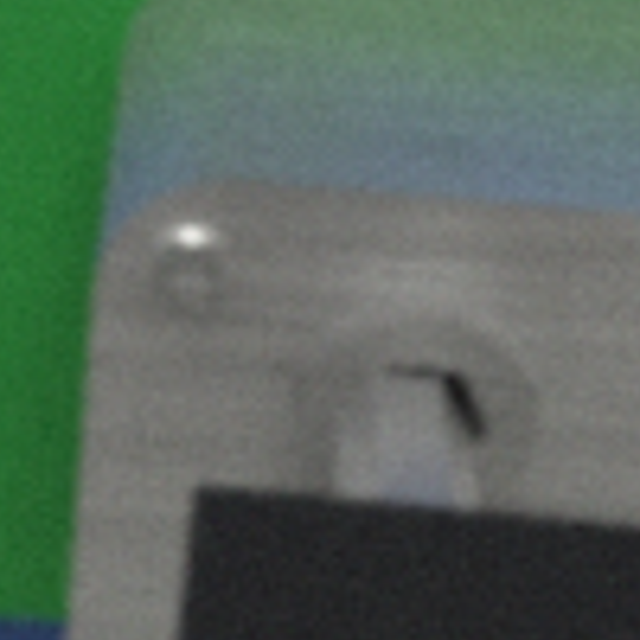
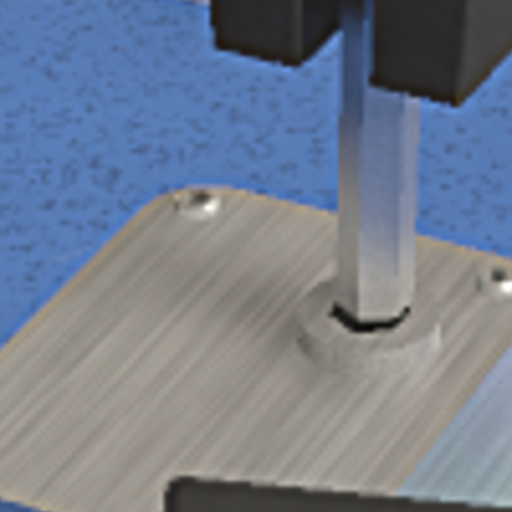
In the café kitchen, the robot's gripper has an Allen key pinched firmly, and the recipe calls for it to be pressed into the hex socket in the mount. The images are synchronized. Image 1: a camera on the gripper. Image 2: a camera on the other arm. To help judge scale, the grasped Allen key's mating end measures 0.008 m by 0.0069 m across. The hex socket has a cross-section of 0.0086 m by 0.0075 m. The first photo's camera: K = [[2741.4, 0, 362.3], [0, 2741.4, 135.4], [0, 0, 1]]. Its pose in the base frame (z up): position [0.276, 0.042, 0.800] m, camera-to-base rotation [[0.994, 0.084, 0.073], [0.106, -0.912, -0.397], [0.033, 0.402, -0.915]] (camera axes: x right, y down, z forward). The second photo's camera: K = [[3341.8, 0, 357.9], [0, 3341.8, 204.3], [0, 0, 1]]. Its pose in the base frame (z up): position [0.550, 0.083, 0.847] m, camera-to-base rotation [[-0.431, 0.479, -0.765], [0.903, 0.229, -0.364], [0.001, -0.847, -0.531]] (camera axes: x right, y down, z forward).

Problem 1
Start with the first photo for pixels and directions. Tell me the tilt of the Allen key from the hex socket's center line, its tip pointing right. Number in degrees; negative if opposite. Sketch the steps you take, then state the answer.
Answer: Tip at (401, 423)
10 mm back along its center line: (407, 508)
If it were straight, that would be at (409, 510)
The difference has a component of 1.9 px left
At about 17.58 px/mm, that's 1.9 / 17.58 = 0.1 mm
Its back end leans asin(0.1 / 10) = 1° that way, so its tip points right
So: 1

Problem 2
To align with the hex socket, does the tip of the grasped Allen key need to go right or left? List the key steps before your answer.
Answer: Tip at (401, 423), hex socket at (418, 423)
Gap along the axis ≈ 0.2 mm
Pushed straight in, it lands at (401, 421)
Its miss has a component of 17.4 px left
Scale that way ≈ 16.58 px/mm
Offset = 17.4 / 16.58 = 1.0 mm
So: Right
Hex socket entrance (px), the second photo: (369, 311)
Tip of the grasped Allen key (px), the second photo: (374, 304)
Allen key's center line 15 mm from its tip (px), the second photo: (377, 179)
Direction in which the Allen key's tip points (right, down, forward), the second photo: [-0.02, 0.85, 0.53]
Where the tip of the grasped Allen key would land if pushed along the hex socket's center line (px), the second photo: (374, 306)

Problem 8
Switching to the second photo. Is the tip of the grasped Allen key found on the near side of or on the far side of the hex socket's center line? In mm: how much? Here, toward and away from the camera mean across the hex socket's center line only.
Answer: Far side, 1.0 mm
